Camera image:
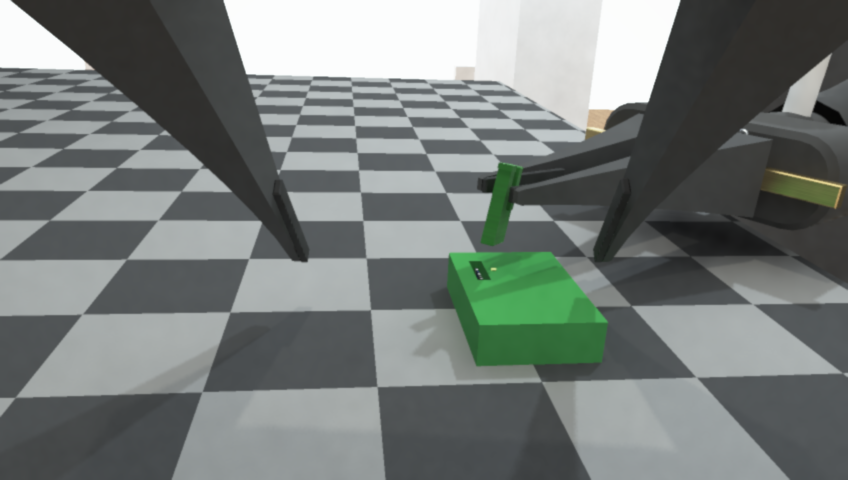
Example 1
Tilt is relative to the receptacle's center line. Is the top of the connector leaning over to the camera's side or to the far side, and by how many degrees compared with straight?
To the far side, 12 degrees.

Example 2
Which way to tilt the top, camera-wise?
Toward the camera.

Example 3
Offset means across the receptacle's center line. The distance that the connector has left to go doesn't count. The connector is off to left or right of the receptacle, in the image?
Right

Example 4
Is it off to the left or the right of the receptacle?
right

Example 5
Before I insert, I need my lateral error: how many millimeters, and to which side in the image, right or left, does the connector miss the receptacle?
3.7 mm, right

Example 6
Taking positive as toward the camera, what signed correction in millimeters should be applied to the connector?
-3.1 mm

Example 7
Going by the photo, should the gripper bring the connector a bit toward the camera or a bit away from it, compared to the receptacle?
A bit away from the camera, 3.1 mm.

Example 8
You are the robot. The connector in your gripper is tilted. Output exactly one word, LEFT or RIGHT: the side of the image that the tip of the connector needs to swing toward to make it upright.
RIGHT

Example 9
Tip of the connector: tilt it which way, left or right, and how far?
9° to the right
